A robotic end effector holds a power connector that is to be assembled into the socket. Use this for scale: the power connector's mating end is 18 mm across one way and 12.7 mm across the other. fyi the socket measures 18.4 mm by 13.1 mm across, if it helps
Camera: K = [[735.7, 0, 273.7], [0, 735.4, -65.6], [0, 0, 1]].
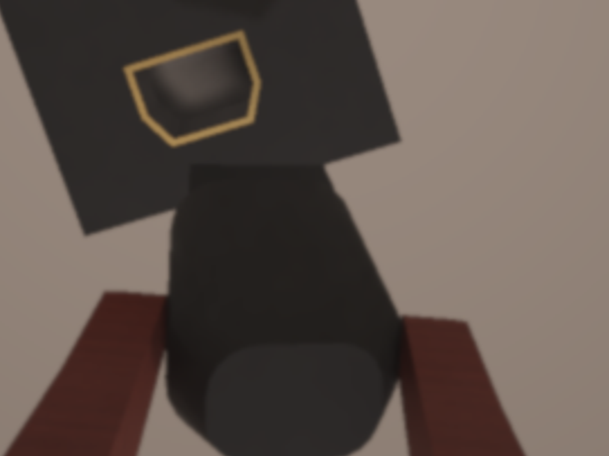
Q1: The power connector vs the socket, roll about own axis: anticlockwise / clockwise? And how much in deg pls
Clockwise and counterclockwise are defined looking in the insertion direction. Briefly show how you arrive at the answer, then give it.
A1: Across its tip, its midline runs from (187, 209) to (320, 209)
Matched to the socket, that would run from (191, 233) to (317, 186)
So it's rolled about 21° clockwise
Answer: 21° clockwise
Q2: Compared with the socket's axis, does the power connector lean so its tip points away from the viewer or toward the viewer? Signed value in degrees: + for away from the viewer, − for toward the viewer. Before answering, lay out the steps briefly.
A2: Tip at (254, 209)
30 mm back along its center line: (285, 357)
If it were straight, that would be at (240, 369)
The difference has a component of 18.2 px toward the viewer
At about 9.72 px/mm, that's 18.2 / 9.72 = 1.9 mm
Its tail end leans asin(1.9 / 30) = 4° that way, so its tip points away from the viewer
Answer: +4
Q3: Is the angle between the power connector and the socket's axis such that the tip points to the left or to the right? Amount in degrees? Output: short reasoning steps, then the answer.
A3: Tip at (254, 209)
30 mm back along its center line: (285, 357)
If it were straight, that would be at (240, 369)
The difference has a component of 41.6 px to the right
At about 10.62 px/mm, that's 41.6 / 10.62 = 3.9 mm
Its tail end leans asin(3.9 / 30) = 7° that way, so its tip points to the left
Answer: 7° left
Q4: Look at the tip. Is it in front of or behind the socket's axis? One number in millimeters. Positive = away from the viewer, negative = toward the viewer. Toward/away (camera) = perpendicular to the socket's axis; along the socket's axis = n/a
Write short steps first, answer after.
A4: Tip at (254, 209), socket at (197, 91)
Gap along the axis ≈ 22.6 mm
Pushed straight in, it lands at (260, 140)
Its miss has a component of 35.1 px away from the viewer
Scale that way ≈ 5.83 px/mm
Offset = 35.1 / 5.83 = 6.0 mm
Answer: +6.0
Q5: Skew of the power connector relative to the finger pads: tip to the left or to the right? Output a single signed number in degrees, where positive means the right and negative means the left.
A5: -10
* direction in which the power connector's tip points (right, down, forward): [-0.12, -0.10, 0.99]
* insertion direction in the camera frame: [0.02, -0.13, 0.99]
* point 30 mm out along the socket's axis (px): (168, 175)
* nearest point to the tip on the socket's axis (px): (177, 150)
